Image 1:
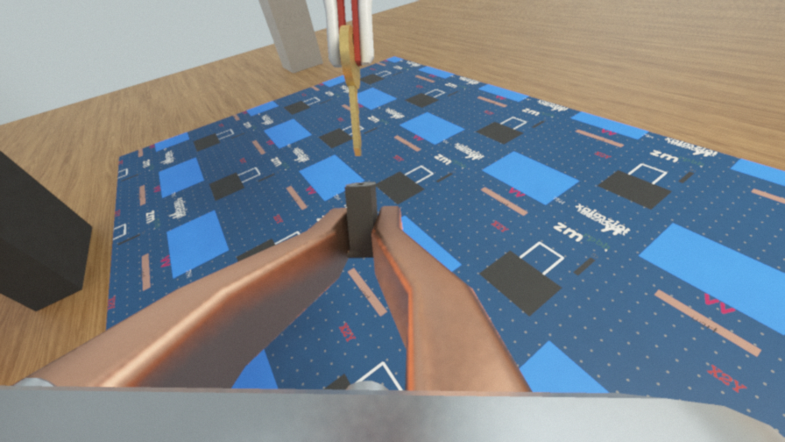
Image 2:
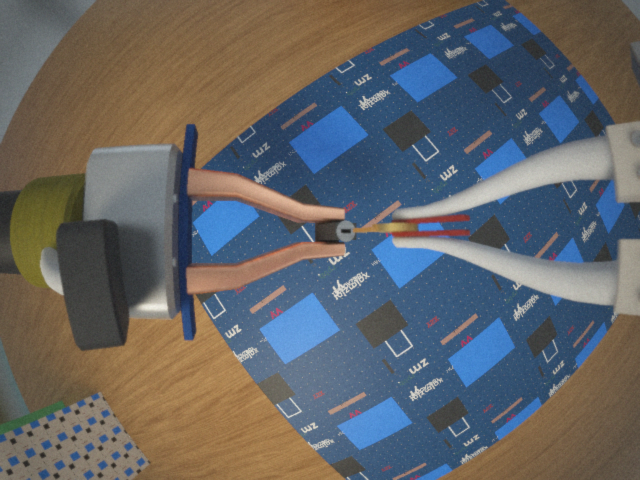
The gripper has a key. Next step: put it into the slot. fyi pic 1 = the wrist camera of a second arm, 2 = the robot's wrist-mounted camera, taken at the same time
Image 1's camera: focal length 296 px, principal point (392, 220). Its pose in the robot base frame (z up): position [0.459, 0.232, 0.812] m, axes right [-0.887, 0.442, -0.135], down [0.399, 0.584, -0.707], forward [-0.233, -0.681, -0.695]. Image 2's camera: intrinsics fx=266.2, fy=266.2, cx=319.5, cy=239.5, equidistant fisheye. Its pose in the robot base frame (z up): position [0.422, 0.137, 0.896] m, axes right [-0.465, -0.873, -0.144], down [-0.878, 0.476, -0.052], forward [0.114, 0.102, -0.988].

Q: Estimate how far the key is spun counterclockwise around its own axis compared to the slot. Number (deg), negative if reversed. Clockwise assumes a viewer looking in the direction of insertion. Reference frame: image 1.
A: 0
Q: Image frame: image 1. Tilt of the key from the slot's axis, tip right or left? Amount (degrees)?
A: 0 degrees
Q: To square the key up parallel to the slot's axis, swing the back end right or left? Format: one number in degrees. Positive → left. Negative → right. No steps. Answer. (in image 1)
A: 0
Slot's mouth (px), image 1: (360, 184)
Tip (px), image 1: (358, 155)
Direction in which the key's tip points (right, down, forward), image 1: [0.05, 0.97, 0.24]
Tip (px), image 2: (355, 230)
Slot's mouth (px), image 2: (346, 231)
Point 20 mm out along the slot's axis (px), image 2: (364, 230)
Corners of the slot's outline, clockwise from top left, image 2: (340, 229), (351, 229), (351, 233), (340, 233)
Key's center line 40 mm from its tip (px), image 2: (403, 227)
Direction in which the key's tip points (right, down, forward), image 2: [-0.38, 0.00, 0.92]
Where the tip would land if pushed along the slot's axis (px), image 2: (346, 231)
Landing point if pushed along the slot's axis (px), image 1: (360, 184)
